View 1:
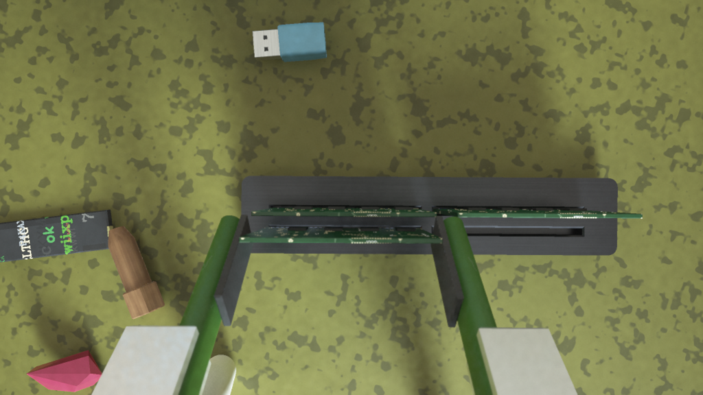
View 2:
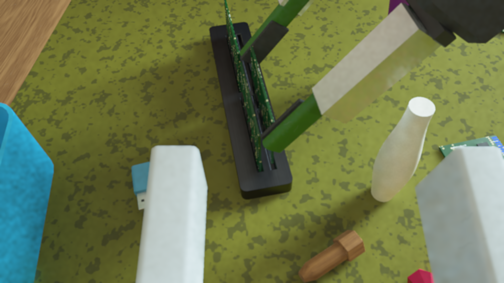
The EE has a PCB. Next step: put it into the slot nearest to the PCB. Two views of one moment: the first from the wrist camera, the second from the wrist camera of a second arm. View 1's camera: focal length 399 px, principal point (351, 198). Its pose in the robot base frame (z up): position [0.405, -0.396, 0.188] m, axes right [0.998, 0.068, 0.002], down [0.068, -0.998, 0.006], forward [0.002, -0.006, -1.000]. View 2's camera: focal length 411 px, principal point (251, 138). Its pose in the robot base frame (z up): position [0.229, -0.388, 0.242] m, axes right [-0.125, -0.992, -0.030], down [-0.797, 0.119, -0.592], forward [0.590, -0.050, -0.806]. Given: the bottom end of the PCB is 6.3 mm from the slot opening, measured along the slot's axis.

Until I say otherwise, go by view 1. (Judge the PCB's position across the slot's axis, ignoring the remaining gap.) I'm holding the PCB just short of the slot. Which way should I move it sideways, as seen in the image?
Right.

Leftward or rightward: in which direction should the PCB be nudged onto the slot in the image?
Rightward
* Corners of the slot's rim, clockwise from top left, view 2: (252, 95), (256, 95), (276, 168), (271, 169)

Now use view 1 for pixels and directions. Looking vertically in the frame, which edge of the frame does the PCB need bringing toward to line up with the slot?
The bottom edge
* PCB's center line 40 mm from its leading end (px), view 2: (261, 84)

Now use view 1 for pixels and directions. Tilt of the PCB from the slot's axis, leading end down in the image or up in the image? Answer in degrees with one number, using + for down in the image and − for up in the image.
0

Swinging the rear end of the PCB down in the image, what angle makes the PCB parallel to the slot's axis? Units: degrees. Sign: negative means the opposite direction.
0
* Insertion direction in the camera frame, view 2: [0.03, 0.59, 0.81]
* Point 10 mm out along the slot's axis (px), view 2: (263, 120)
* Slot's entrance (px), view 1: (345, 230)
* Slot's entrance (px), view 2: (263, 129)
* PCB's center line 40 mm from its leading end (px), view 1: (341, 239)
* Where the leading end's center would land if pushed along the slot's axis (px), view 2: (262, 130)
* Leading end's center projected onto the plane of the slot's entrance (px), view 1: (343, 227)
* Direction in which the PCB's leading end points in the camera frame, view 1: [0.00, -0.01, 1.00]
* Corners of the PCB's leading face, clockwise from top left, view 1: (270, 226), (416, 227), (416, 231), (270, 230)
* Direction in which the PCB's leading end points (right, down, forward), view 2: [0.03, 0.59, 0.81]
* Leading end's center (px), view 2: (262, 125)
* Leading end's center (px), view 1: (343, 229)
